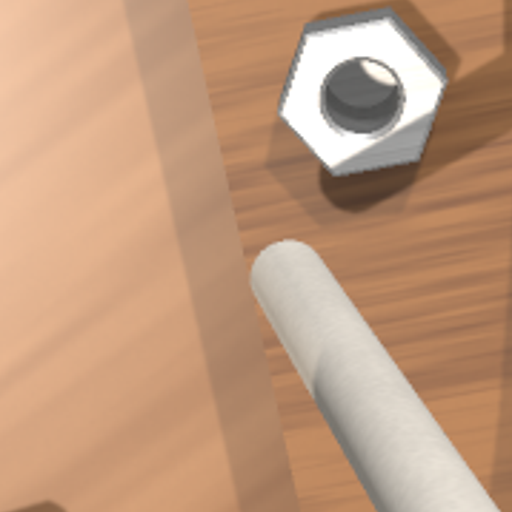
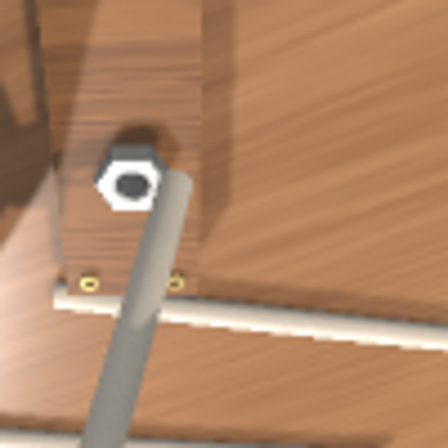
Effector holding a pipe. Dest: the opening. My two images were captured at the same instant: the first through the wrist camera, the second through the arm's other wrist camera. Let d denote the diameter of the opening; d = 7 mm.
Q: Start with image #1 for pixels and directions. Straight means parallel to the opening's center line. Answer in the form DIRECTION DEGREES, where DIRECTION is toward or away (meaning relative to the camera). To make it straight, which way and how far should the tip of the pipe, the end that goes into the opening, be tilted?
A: toward 4
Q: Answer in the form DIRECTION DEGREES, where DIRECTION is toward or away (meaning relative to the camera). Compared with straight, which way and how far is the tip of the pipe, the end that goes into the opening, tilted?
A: away 4
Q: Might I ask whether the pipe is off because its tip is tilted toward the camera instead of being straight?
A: No
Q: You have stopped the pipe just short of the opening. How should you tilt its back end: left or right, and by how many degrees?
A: Left, 10°
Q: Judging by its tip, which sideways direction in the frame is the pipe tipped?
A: Left
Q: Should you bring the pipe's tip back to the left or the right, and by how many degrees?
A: The right, 10°
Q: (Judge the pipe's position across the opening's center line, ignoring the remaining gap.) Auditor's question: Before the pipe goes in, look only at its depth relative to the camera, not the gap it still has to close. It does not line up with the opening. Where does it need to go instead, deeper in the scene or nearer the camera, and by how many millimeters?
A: Nearer the camera, 14 mm
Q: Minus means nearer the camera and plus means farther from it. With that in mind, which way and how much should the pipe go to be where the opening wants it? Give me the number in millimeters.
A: -14 mm
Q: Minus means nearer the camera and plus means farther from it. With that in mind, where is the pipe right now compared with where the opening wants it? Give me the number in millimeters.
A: +14 mm
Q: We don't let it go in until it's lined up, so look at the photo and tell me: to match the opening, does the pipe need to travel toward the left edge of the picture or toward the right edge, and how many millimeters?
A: Toward the right edge, 6 mm
